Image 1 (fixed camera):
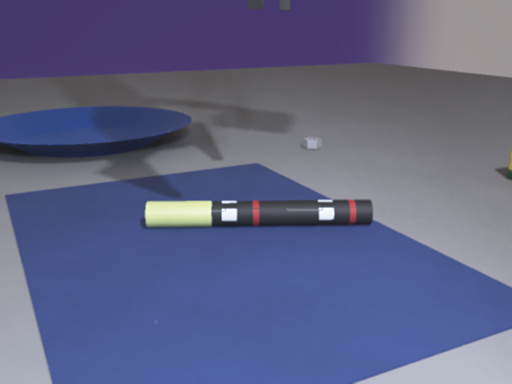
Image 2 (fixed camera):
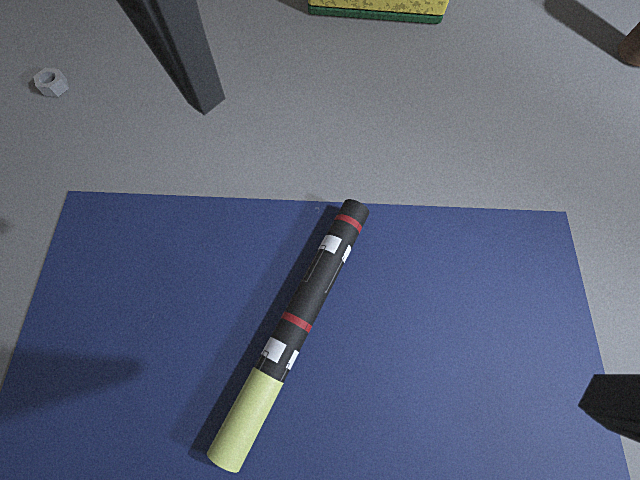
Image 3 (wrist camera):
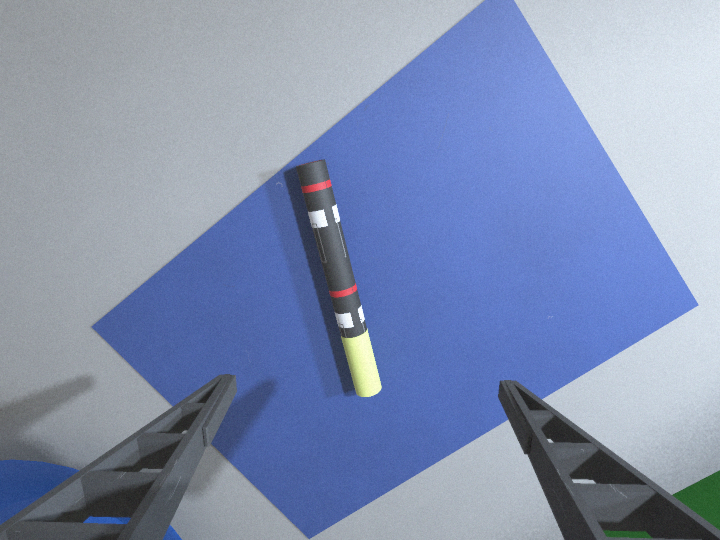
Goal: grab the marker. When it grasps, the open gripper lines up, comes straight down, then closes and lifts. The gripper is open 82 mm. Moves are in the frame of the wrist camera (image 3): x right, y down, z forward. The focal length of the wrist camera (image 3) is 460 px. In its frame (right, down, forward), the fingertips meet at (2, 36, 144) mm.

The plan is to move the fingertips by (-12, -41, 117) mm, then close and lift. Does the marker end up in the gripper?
Yes

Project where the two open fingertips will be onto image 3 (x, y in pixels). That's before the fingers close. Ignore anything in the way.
(270, 260) and (414, 262)

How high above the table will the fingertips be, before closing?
6 mm

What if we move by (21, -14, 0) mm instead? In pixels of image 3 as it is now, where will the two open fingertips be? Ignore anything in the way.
(302, 336) and (565, 341)

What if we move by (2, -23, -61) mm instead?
(155, 337) and (609, 345)

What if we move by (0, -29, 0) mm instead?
(236, 289) and (498, 294)

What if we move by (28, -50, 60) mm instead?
(335, 236) and (520, 239)

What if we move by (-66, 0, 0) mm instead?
(25, 382) and (285, 388)

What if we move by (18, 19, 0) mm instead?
(292, 441) and (554, 447)

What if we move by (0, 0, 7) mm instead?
(242, 377) and (492, 382)
